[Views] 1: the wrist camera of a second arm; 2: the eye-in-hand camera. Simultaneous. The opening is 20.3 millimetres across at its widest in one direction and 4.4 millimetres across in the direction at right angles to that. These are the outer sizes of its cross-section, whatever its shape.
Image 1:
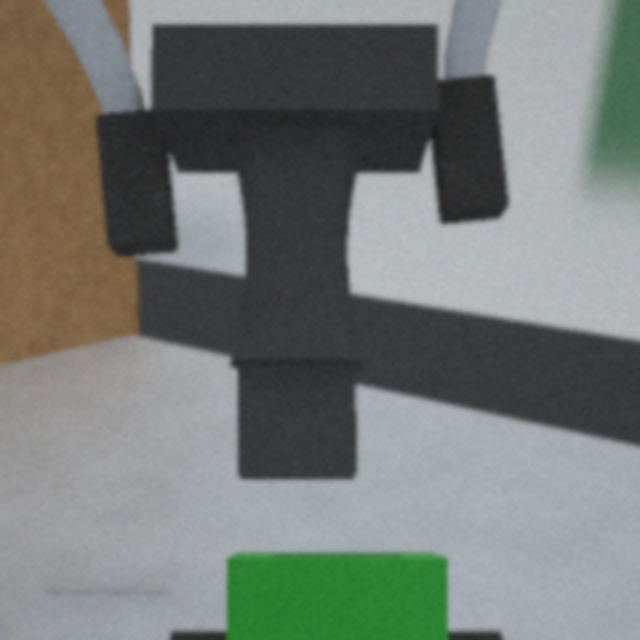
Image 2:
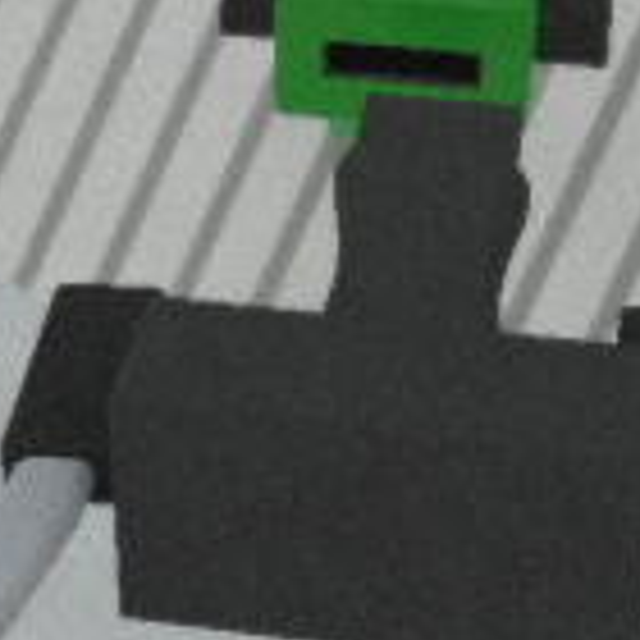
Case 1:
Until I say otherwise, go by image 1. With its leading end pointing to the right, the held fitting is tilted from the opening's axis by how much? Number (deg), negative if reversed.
0
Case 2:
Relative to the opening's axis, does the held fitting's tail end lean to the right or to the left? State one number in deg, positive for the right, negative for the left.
0
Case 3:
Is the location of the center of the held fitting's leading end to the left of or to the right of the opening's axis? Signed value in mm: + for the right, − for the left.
-6.6
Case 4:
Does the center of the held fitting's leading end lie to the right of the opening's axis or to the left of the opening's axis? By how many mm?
left, 6.6 mm
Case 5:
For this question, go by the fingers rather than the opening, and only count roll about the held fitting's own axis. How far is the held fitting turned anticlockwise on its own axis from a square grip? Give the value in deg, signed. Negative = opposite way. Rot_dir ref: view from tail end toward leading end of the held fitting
0
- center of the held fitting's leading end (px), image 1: (297, 480)
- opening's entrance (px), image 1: (336, 554)
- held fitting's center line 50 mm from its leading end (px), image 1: (297, 186)
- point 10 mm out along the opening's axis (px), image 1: (336, 495)
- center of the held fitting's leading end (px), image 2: (443, 111)
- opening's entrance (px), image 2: (402, 65)
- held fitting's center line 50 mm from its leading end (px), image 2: (404, 374)
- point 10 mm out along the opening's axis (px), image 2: (394, 101)
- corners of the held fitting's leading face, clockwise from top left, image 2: (370, 92), (518, 105), (516, 130), (369, 116)
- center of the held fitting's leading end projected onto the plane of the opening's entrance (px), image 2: (450, 64)
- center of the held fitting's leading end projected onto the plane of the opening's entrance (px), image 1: (297, 555)
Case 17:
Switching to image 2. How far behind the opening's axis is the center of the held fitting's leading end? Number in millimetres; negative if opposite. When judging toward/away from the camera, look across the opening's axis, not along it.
-1.6
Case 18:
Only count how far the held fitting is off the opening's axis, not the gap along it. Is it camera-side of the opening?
Yes.
